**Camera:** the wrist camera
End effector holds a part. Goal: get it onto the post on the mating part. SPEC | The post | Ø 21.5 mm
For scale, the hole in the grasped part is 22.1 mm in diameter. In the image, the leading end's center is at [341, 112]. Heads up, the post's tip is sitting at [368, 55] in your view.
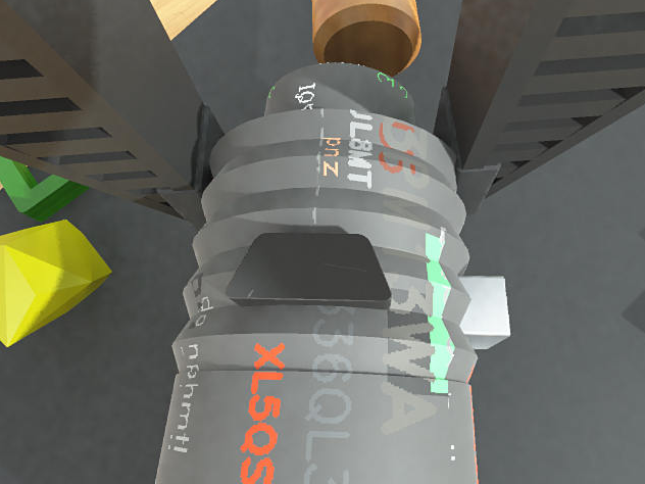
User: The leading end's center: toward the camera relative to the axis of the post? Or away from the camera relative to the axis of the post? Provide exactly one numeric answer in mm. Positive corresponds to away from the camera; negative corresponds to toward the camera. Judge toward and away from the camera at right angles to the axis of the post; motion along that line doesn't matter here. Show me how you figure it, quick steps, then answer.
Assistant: Leading end at [341, 112], post at [368, 55]
Gap along the axis ≈ 11.7 mm
Pushed straight on, it lands at [338, 65]
Its miss has a component of 7.6 px away from the camera
Scale that way ≈ 3.5 px/mm
Offset = 7.6 / 3.5 = 2.2 mm
Answer: 2.2
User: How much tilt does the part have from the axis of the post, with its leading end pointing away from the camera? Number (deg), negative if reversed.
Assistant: 1
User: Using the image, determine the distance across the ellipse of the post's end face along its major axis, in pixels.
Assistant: 89 px
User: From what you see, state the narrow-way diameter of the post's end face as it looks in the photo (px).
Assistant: 62 px
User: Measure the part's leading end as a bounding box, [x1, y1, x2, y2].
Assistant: [267, 61, 414, 150]
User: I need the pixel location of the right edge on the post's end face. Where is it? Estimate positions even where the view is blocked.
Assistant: [412, 51]
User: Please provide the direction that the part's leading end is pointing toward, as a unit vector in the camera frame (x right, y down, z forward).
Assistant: [0.03, -0.90, 0.43]
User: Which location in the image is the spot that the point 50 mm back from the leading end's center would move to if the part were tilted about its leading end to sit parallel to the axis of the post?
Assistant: [356, 401]
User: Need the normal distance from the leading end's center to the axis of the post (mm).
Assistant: 6.4 mm
